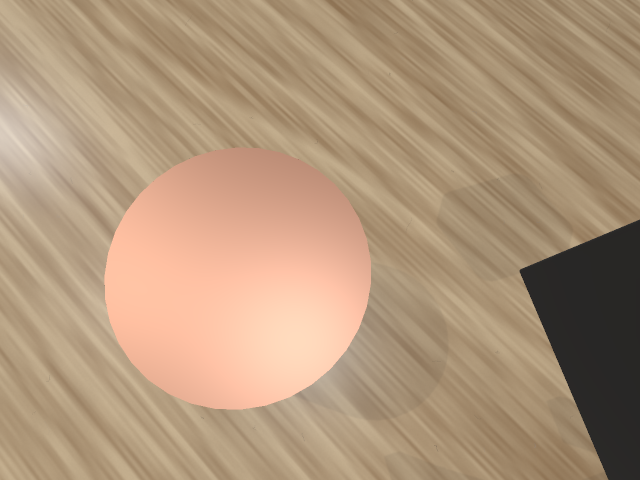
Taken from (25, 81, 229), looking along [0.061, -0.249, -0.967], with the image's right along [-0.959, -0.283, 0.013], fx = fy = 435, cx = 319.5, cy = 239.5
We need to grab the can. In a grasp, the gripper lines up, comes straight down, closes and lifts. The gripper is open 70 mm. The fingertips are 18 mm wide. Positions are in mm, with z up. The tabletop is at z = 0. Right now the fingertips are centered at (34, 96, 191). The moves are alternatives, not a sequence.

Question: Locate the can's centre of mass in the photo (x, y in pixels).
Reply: (261, 294)

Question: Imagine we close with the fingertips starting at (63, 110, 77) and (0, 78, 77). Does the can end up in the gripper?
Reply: No.

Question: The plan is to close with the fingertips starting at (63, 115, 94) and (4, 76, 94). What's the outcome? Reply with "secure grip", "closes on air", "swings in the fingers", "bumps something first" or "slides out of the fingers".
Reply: slides out of the fingers
